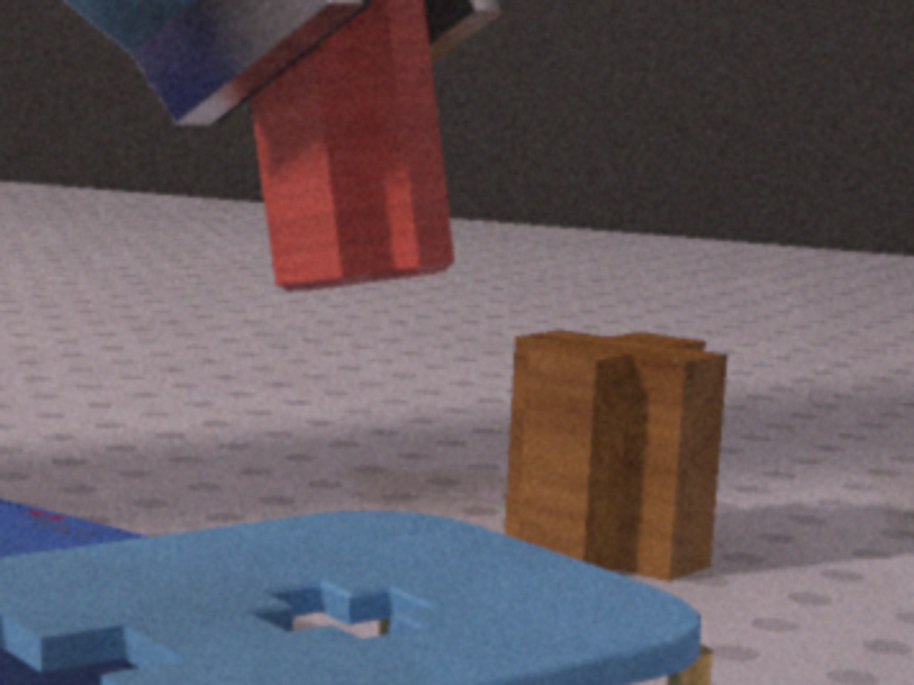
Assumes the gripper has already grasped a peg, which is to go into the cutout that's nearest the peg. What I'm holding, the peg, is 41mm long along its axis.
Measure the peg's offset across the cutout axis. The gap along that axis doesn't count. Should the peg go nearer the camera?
No
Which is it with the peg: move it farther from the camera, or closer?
Move it farther from the camera, 2 mm.
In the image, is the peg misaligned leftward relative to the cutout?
No
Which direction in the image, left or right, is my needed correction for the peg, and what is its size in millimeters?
Left, 1 mm
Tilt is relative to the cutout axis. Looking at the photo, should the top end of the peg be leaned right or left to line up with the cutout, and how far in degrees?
Right, 9°
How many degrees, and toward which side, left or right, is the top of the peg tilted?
9 degrees, left
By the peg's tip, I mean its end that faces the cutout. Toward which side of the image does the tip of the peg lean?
Right
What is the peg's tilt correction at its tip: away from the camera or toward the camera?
The tip needs 6° away from the camera.
